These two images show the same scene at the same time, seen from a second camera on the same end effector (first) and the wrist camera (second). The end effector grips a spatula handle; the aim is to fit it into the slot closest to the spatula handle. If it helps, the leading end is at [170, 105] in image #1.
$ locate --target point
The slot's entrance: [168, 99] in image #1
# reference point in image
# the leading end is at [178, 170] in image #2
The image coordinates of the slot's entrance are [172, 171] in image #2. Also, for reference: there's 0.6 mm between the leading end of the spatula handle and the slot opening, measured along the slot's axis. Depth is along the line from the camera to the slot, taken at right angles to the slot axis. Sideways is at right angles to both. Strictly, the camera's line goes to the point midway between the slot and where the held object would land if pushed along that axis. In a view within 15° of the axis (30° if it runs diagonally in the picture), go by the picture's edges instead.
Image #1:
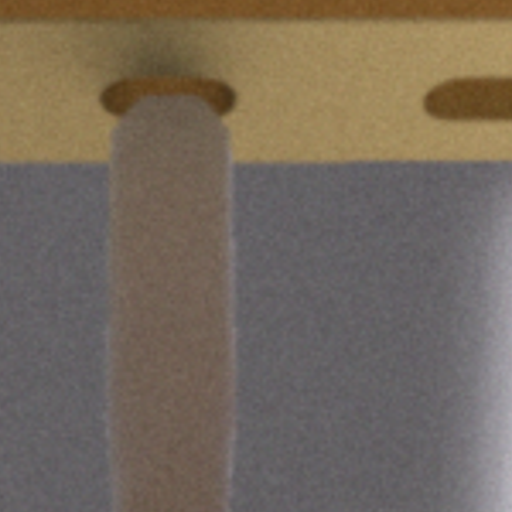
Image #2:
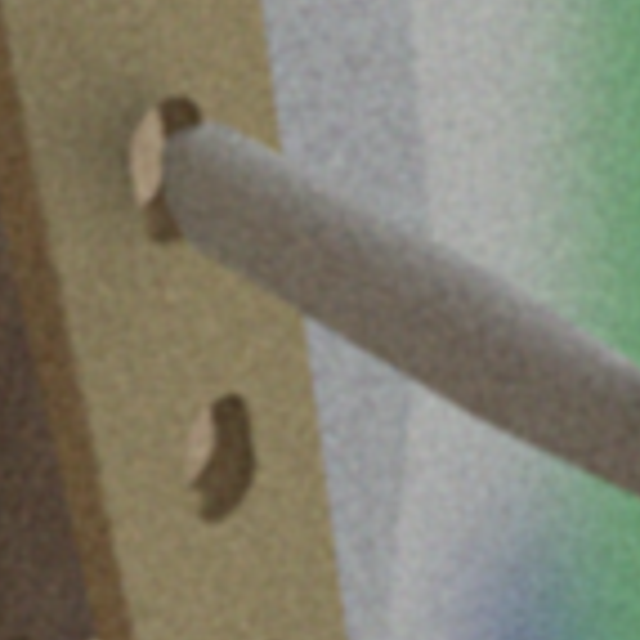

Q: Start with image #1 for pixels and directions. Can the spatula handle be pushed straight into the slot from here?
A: Yes. It's lined up and straight, so slide it straight in.
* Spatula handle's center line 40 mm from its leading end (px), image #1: [170, 438]
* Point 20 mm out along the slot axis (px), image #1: [168, 257]
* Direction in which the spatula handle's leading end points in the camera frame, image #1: [0.00, -0.93, 0.36]
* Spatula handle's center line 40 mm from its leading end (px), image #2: [517, 364]
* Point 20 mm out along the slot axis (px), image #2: [329, 261]
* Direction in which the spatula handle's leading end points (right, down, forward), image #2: [-0.75, -0.29, 0.59]
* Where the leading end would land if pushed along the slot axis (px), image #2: [174, 167]
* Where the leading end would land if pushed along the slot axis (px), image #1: [170, 101]
